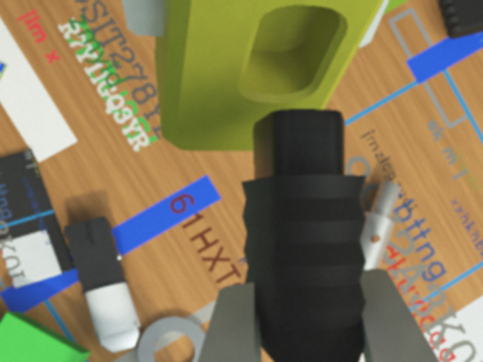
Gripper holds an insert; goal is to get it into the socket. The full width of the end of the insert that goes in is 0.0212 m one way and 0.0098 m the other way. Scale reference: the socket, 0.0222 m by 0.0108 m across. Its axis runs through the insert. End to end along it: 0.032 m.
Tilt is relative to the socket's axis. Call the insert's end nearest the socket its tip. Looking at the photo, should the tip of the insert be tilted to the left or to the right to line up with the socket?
To the left.

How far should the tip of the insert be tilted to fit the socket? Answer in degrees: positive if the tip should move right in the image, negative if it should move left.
-6°

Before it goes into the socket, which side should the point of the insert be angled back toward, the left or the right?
It should be angled back toward the left.

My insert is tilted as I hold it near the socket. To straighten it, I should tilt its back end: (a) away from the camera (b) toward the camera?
b

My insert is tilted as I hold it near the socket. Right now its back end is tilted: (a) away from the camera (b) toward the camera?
a

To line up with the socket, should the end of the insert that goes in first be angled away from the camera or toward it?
away
